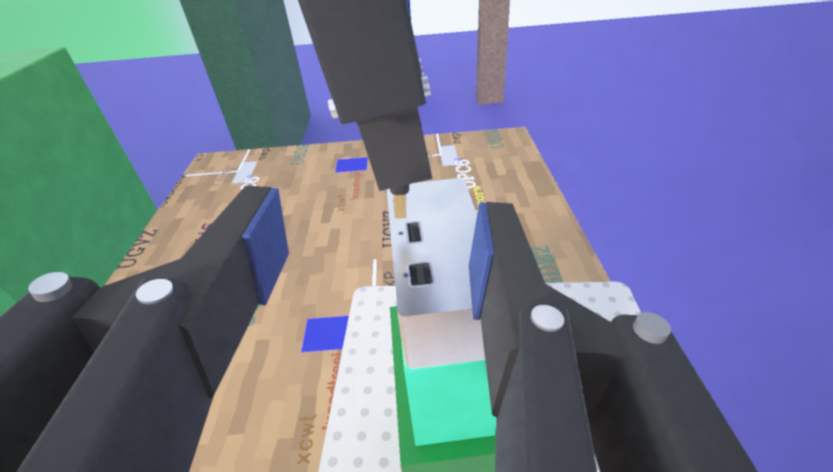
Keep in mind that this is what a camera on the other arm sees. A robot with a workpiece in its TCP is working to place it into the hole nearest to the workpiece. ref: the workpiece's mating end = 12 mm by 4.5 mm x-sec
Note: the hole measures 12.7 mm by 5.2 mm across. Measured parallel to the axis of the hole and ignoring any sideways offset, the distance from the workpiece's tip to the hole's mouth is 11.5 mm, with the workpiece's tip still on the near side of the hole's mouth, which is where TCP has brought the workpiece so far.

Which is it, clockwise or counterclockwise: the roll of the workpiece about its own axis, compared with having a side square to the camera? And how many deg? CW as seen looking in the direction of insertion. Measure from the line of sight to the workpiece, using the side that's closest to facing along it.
counterclockwise, 3°
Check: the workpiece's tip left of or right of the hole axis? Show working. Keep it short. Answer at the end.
Lower end at (399, 209), hole at (414, 232)
Gap along the axis ≈ 11.5 mm
Pushed straight in, it lands at (402, 231)
Its miss has a component of 11.9 px left
Scale that way ≈ 2.44 px/mm
Offset = 11.9 / 2.44 = 4.9 mm
Final answer: left
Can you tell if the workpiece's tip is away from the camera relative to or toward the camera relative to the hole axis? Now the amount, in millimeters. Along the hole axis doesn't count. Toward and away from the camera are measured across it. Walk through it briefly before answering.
Lower end at (399, 209), hole at (414, 232)
Gap along the axis ≈ 11.5 mm
Pushed straight in, it lands at (402, 231)
Its miss has a component of 1.7 px away from the camera
Scale that way ≈ 1.55 px/mm
Offset = 1.7 / 1.55 = 1.1 mm
Final answer: away, 1.1 mm
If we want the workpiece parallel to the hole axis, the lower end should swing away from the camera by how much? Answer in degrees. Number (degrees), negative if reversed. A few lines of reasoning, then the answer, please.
If it were straight, the workpiece would be seen about 54° from end-on
It's seen about 51° from end-on
Its rear end leans 54 - 51 = 3° toward the camera, so its lower end points away from the camera
Final answer: -3
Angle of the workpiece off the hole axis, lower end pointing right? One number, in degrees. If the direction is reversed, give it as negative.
-4
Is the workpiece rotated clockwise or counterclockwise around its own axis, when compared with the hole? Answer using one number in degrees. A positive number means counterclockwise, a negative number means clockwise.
0
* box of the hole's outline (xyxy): [406, 221, 422, 243]
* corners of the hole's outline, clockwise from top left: (406, 223), (418, 221), (422, 241), (409, 243)
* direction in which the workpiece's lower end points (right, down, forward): [0.00, 0.73, 0.68]
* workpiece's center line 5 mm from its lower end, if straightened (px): (398, 198)
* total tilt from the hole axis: 5°
